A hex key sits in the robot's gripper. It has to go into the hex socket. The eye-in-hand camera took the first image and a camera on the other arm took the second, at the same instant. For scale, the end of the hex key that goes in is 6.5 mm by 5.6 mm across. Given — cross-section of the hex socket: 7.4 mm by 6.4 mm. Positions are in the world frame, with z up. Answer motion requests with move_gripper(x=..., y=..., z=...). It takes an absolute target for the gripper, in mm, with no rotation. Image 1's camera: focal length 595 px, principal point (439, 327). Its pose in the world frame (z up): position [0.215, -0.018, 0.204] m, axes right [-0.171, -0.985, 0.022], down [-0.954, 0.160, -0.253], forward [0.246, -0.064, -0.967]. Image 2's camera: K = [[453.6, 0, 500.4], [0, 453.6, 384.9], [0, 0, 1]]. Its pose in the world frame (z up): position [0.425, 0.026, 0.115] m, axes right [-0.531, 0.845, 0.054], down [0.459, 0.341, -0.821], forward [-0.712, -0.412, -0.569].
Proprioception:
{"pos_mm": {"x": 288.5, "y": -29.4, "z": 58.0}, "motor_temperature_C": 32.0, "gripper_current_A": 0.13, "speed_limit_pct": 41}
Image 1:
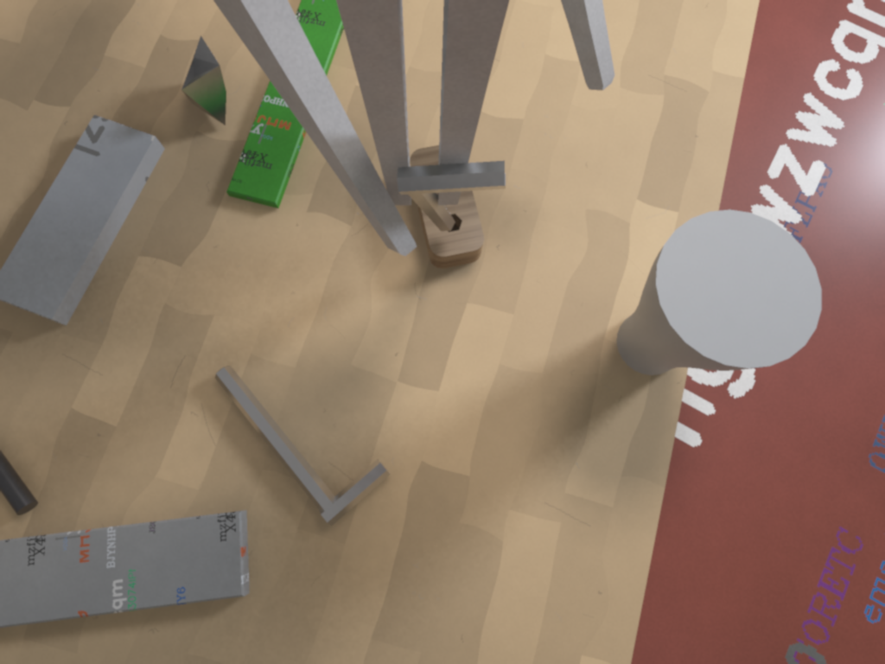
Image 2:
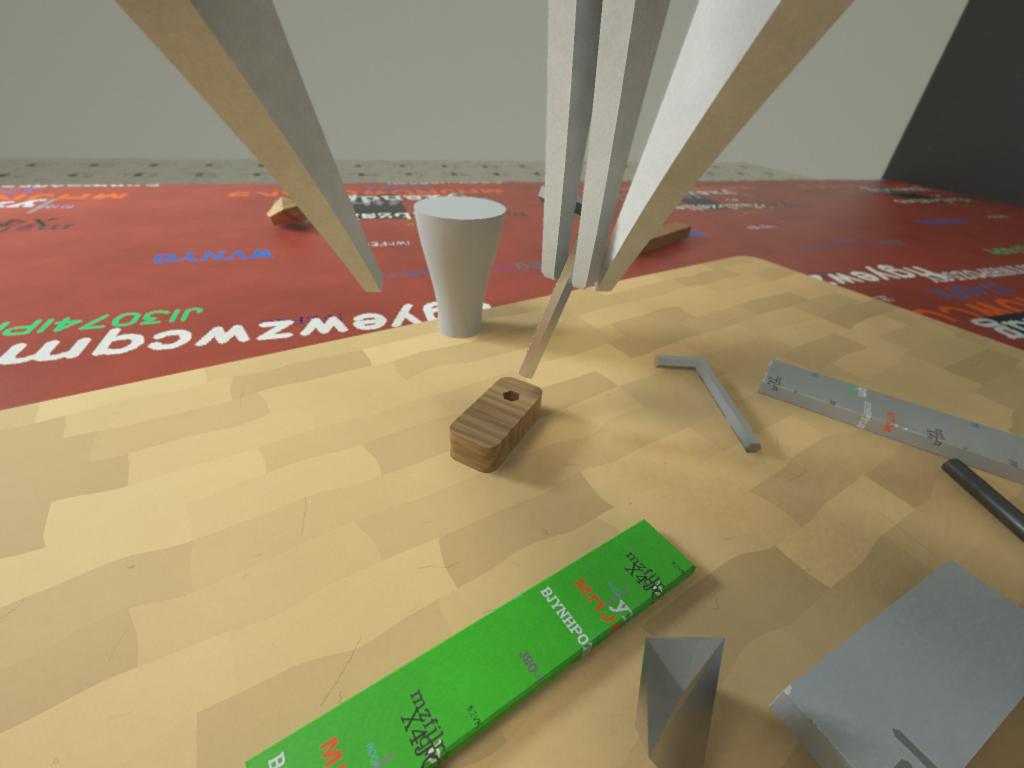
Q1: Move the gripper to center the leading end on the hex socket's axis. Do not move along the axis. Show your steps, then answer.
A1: Now at {"x": 288.5, "y": -29.4, "z": 58.0}
Move by {"x": 3.7, "y": -3.2, "z": 0.0}
x: 288.5 + 3.7 = 292.2
y: -29.4 - 3.2 = -32.6
z: 58.0 + 0.0 = 58.0
Answer: move_gripper(x=292.2, y=-32.6, z=58.0)
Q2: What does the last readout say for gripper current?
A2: 0.13 A
